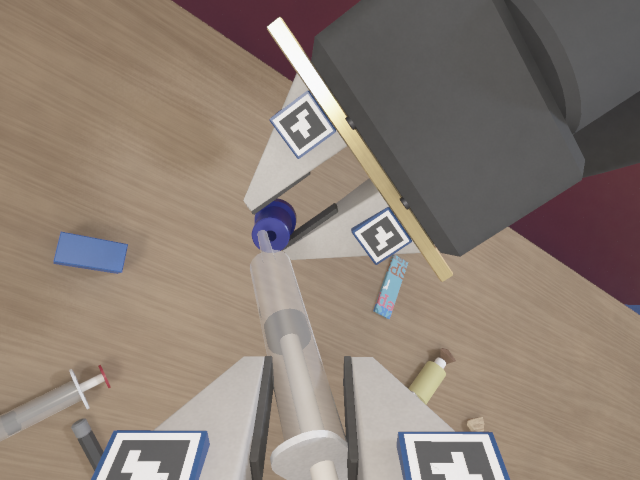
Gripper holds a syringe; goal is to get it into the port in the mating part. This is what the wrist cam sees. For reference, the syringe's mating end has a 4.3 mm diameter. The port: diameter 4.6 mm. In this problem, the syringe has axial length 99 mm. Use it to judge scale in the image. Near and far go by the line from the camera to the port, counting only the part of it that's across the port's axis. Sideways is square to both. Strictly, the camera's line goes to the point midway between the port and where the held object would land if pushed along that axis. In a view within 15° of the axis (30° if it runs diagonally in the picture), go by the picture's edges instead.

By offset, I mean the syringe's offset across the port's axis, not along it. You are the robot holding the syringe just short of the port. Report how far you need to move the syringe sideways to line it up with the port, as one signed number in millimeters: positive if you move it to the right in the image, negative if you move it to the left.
+3.0 mm

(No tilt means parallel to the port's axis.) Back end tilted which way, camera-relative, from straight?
Away from the camera.

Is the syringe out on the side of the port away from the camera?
No

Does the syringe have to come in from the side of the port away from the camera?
No

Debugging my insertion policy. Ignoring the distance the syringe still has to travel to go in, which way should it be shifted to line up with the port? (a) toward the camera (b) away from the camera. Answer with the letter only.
b

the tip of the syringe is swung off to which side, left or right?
left
